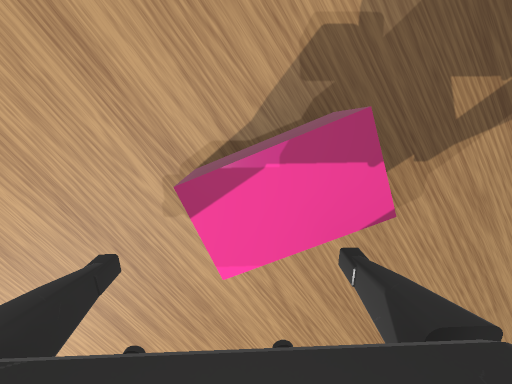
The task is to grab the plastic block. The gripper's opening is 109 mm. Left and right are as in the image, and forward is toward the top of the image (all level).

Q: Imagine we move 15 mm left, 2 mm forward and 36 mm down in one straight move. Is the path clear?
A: No.

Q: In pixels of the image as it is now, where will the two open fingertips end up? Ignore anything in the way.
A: (126, 228) and (295, 223)

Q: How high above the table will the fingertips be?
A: 13 mm

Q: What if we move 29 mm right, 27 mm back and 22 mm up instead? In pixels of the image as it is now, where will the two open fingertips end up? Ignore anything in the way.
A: (170, 344) and (413, 334)

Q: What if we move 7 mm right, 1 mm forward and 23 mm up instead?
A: (105, 293) and (376, 284)

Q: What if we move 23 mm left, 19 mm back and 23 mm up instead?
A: (41, 335) and (301, 325)

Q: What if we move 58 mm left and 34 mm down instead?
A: (55, 233) and (228, 228)

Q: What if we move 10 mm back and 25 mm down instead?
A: (145, 253) and (321, 248)
